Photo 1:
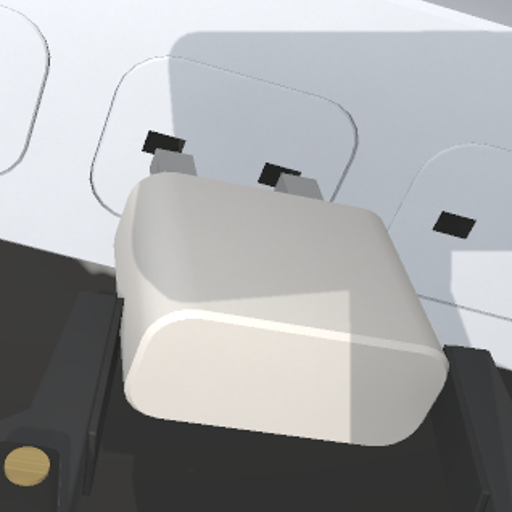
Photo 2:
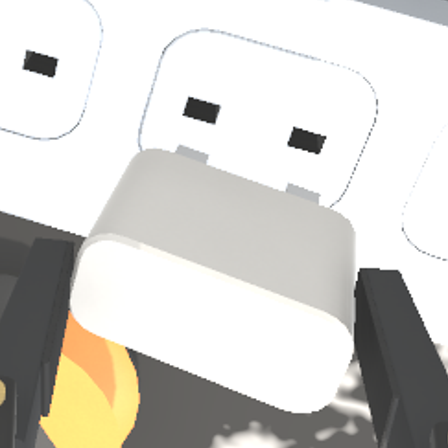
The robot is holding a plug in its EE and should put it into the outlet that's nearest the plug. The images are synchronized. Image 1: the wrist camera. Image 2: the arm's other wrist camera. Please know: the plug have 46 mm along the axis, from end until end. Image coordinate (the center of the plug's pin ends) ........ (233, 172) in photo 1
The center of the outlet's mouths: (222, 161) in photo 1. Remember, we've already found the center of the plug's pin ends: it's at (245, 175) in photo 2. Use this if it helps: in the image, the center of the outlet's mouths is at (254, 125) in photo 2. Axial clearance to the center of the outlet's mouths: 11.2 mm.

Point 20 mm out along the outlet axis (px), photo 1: (225, 228)
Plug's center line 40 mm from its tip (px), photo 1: (280, 348)
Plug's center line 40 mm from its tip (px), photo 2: (210, 300)
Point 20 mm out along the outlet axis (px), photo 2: (253, 176)
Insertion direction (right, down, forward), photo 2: [0.16, -0.37, 0.91]
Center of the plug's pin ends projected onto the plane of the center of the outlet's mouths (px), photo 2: (246, 147)
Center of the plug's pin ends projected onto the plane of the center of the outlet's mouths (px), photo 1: (231, 137)
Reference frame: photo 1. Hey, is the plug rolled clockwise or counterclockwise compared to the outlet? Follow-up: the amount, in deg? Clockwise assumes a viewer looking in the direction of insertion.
0°
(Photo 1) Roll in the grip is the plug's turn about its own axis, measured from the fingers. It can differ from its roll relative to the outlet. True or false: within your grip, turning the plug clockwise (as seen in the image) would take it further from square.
True
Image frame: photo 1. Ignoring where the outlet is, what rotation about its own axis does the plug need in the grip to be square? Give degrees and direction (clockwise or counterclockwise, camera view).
11° counterclockwise
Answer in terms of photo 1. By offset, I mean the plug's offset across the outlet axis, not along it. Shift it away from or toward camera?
Away
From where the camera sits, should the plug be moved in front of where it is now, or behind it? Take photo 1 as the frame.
behind
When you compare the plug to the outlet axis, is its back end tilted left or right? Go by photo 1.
Right
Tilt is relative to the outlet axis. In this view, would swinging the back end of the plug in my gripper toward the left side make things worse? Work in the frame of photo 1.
No
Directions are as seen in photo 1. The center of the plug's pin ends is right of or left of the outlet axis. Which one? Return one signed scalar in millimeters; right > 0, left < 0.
1.9
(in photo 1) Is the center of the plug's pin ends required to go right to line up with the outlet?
No
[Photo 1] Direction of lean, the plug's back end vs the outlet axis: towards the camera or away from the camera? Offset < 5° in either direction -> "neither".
neither
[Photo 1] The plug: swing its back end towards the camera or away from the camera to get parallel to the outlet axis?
Towards
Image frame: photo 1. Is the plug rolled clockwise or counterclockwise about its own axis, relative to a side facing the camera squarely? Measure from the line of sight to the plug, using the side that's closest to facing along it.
Clockwise
